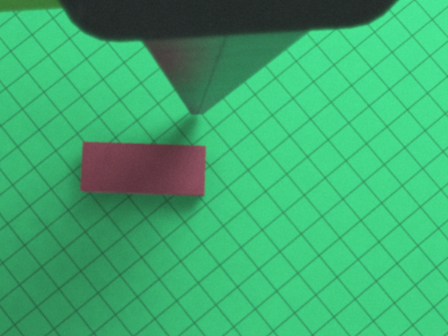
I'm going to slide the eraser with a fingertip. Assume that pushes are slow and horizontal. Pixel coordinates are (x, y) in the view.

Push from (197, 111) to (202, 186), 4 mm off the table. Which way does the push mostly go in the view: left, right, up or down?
down

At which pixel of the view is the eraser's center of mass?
(144, 169)

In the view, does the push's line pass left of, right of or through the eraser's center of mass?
Right of it

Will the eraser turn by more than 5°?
Yes.
